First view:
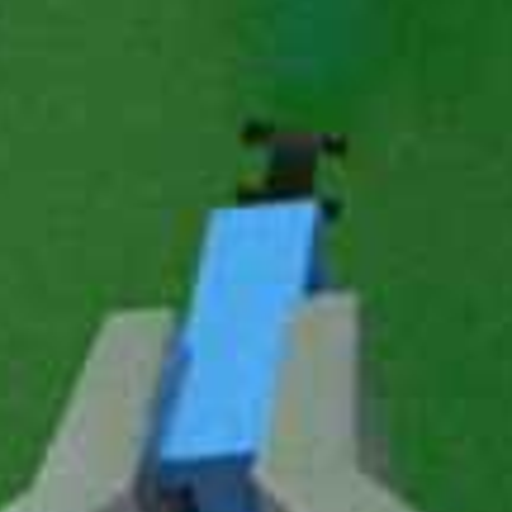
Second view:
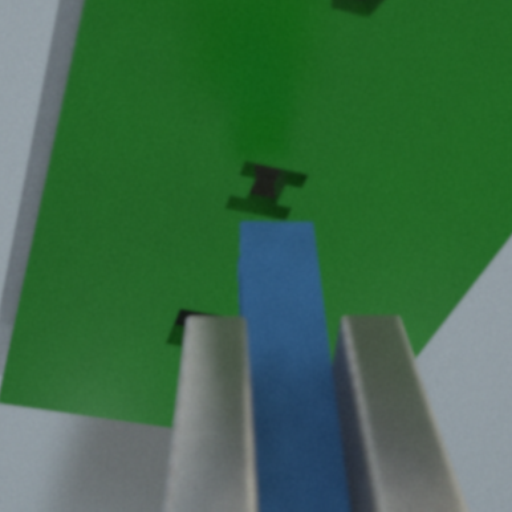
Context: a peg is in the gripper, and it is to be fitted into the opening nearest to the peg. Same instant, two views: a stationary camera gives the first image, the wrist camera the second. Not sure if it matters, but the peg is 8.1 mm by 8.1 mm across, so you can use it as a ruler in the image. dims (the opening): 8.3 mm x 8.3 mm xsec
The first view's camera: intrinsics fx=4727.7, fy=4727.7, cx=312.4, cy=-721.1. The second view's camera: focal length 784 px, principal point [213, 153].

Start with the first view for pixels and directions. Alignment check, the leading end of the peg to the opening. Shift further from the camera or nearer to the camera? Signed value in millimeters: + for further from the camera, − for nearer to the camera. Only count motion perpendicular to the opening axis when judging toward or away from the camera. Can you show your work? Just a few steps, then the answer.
The first view: tip at [274, 252], opening at [290, 173]
The second view: tip at [274, 246], opening at [266, 191]
Let g be the gap along the axis, d the offset away from the first view's camera, and s the offset to the right in the first view
s ≈ 0.1 mm
In the first view it looks 6.0 mm out along the axis: 0.53 g + 0.85 d = 6.0
In the second view it looks 6.3 mm out along the axis: 0.69 g - 0.64 d - 0.35 s = 6.3
Solving: g = 10.0 mm, d = 0.8 mm
=> -0.8
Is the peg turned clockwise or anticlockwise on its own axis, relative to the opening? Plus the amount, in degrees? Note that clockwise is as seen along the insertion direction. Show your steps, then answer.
Across its tip, its midline runs from [222, 257] to [326, 246]
Matched to the opening, that would run from [222, 244] to [326, 259]
So it's rolled about 16° anticlockwise
=> anticlockwise, 16 deg
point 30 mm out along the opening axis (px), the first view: [242, 391]
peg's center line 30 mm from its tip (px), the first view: [229, 476]
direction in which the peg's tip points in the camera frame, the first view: [0.10, -0.33, 0.94]
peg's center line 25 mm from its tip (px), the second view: [290, 451]
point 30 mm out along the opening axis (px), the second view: [287, 404]
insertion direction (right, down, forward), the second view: [-0.02, -0.65, 0.76]
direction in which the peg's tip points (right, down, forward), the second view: [0.00, -0.66, 0.75]
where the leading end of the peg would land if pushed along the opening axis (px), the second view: [268, 187]
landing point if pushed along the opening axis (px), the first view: [289, 182]
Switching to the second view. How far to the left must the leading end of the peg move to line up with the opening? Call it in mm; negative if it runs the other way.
0.3
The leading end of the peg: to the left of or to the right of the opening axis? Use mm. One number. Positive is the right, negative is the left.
0.3
